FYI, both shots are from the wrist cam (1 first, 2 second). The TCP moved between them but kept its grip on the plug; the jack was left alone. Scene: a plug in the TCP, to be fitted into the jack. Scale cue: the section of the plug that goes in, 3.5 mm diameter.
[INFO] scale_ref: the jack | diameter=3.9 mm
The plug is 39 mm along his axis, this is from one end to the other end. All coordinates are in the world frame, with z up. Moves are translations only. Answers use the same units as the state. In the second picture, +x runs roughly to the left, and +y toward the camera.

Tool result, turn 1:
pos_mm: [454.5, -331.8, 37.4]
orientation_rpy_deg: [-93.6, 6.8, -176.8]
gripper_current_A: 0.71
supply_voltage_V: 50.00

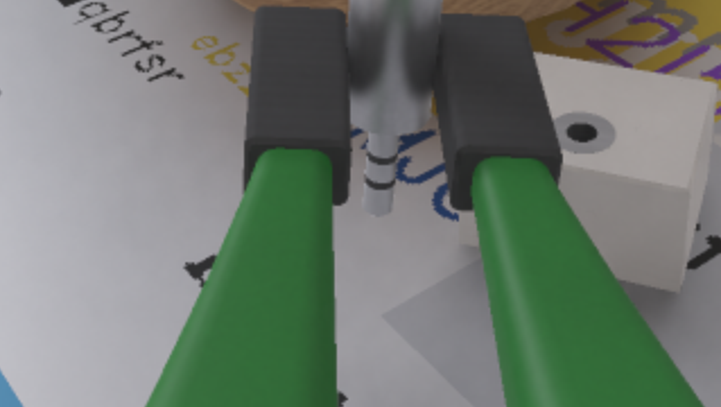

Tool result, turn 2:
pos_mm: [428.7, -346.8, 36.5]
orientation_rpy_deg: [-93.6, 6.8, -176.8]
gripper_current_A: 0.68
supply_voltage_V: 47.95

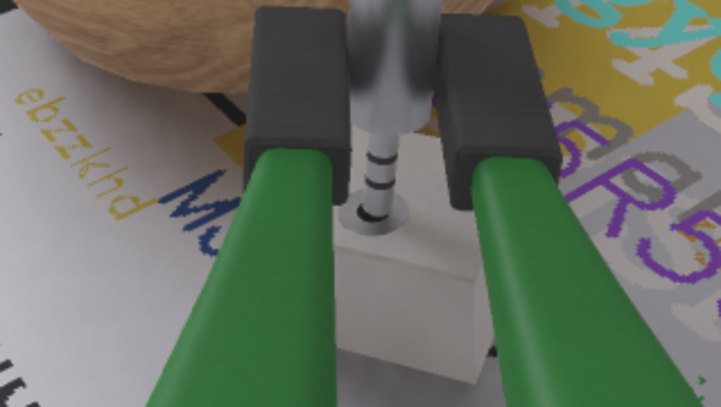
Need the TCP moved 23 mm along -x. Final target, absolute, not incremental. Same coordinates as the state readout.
[405.7, -346.8, 36.5]
